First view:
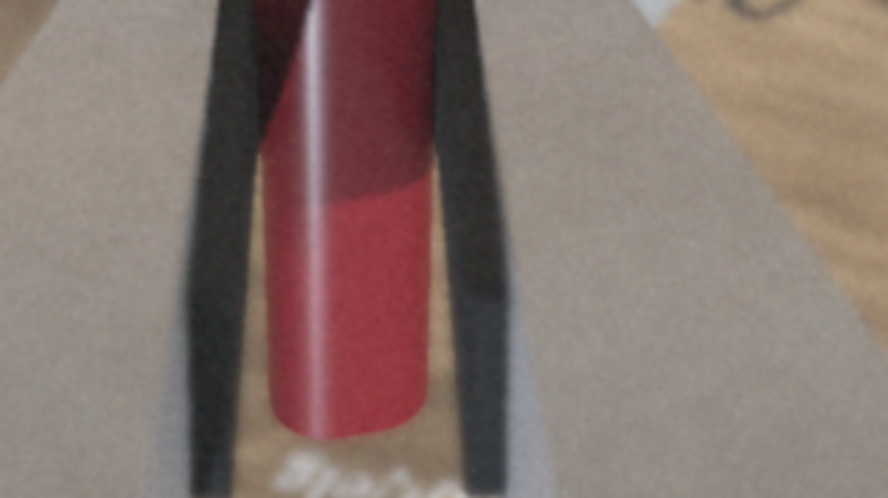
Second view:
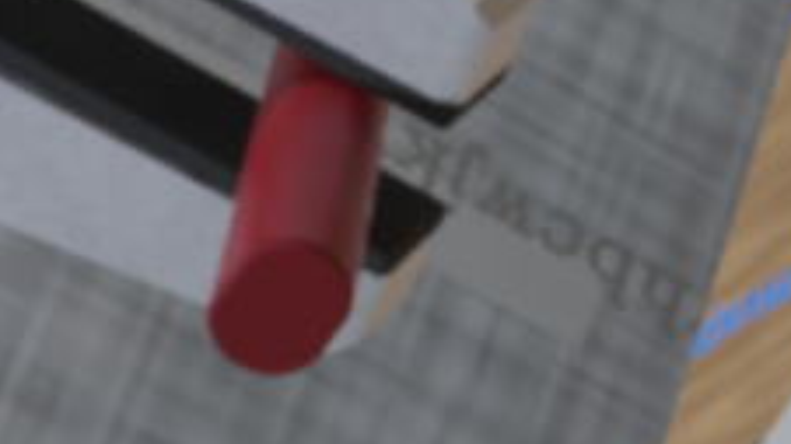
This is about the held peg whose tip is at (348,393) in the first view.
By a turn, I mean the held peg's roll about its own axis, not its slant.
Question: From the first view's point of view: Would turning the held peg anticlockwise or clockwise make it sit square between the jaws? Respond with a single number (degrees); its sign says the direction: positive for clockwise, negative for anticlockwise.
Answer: 12
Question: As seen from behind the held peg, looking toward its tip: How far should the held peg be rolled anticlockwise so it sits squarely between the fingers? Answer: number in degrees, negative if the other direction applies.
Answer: -12
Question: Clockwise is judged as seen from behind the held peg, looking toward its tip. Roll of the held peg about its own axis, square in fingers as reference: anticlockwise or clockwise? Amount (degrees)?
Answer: 12° anticlockwise
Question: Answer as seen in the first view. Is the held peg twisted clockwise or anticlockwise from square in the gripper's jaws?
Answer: Anticlockwise
